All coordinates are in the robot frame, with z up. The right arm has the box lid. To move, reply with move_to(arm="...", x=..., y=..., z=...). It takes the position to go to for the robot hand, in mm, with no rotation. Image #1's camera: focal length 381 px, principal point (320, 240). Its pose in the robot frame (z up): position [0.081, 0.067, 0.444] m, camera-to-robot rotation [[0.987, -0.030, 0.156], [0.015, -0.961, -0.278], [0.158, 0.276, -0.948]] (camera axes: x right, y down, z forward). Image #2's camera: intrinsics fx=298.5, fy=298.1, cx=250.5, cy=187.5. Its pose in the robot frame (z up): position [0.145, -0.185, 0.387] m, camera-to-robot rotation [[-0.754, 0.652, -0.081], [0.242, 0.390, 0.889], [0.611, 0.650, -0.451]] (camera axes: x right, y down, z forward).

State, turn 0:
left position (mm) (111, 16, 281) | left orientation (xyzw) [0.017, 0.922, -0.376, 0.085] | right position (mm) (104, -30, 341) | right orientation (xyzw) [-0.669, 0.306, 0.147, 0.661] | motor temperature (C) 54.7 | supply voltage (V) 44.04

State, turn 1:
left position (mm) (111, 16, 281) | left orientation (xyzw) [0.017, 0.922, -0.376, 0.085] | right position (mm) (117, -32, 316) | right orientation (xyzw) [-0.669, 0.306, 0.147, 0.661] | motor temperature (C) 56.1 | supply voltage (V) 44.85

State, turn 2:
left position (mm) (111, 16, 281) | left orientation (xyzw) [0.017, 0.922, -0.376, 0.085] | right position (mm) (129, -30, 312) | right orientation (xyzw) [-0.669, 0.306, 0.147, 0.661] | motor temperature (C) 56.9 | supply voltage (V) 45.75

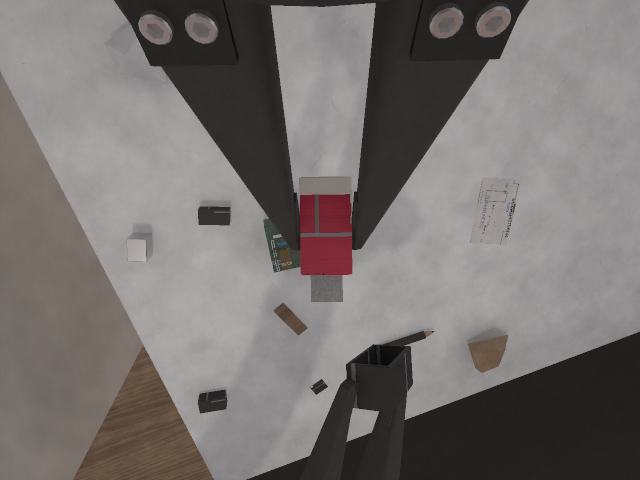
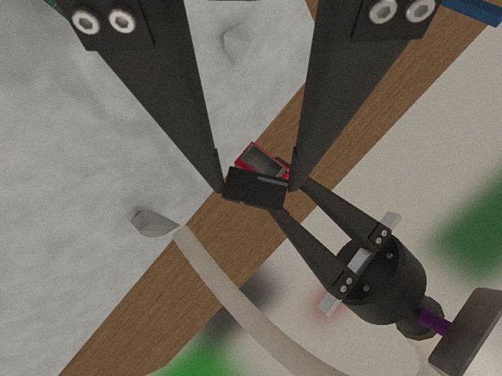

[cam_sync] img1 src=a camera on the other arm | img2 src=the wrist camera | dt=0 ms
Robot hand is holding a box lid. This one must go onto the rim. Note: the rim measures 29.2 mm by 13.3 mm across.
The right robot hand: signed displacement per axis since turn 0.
(25, 0, -29)
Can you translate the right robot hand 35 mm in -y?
move_to(arm="right", x=129, y=-65, z=312)
